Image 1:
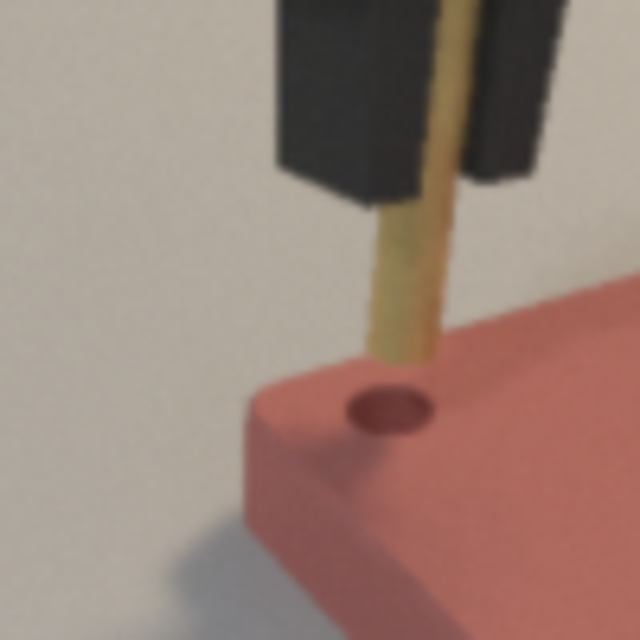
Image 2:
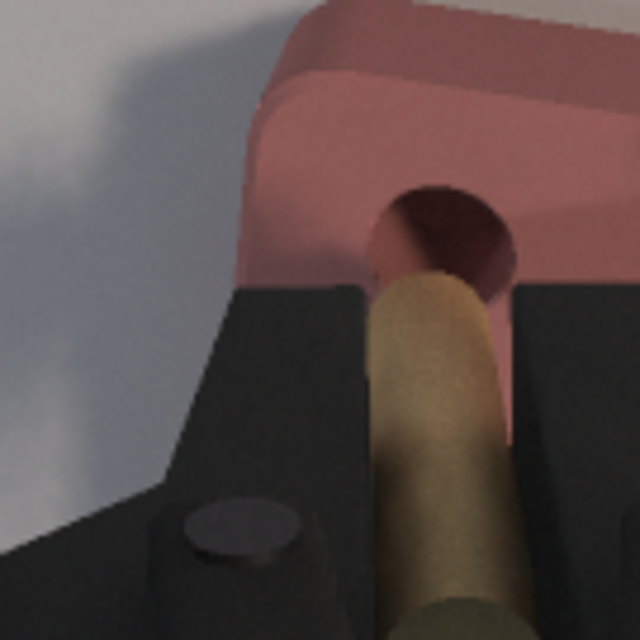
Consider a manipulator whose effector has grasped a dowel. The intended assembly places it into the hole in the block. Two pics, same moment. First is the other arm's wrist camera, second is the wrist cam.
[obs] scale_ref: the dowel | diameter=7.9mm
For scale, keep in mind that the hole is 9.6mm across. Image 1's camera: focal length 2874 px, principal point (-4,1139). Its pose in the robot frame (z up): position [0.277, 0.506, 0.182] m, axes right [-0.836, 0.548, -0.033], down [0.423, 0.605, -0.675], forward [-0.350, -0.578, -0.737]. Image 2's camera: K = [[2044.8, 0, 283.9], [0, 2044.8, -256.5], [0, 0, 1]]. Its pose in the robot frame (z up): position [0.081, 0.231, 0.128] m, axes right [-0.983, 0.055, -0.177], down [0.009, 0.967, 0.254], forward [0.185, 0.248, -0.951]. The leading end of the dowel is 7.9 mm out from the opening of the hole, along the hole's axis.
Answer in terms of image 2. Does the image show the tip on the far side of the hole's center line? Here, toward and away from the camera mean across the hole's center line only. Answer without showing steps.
yes
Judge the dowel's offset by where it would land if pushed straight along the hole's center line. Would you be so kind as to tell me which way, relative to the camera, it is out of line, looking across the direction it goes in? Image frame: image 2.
Away from the camera
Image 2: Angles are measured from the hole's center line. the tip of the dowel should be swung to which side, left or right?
right
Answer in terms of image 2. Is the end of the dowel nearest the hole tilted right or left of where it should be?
left
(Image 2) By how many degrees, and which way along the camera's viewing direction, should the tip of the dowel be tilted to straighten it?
10° toward the camera
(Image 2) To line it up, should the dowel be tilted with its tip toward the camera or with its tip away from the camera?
Tilt it 10° with its tip toward the camera.
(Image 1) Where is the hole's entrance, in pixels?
(389,409)
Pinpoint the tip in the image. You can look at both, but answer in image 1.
(401,351)
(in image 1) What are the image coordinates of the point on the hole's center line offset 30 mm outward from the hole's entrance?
(409,156)
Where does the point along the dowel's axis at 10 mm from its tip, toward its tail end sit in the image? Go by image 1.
(411,259)
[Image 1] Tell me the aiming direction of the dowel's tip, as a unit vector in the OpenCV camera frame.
[-0.02, 0.81, 0.59]
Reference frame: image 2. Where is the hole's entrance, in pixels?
(440,253)
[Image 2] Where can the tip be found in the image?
(428,330)
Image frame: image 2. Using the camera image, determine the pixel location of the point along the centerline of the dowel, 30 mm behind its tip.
(452,573)
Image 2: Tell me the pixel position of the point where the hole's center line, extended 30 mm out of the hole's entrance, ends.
(382,527)
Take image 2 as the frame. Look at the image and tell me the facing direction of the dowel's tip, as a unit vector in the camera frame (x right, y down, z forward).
[0.03, -0.12, 0.99]
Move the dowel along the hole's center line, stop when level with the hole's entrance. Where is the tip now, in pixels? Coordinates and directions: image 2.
(441,269)
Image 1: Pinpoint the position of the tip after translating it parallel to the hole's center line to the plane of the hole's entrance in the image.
(396,414)
